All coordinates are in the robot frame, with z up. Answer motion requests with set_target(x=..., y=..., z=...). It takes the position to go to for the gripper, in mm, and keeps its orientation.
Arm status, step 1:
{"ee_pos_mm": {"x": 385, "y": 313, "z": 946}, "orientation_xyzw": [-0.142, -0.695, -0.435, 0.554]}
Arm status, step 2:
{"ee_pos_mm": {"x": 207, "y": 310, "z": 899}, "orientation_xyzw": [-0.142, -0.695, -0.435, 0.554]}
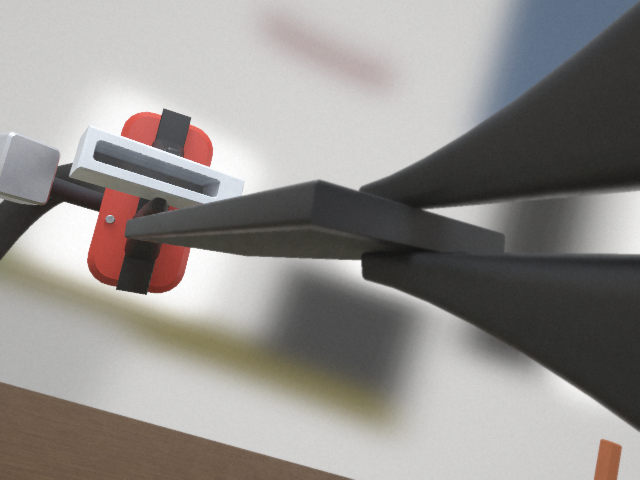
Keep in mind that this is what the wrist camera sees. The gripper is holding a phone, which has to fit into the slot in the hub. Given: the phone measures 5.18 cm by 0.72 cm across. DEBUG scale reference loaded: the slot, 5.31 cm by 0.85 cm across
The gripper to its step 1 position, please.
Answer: set_target(x=385, y=313, z=946)

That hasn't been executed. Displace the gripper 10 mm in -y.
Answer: set_target(x=207, y=300, z=899)
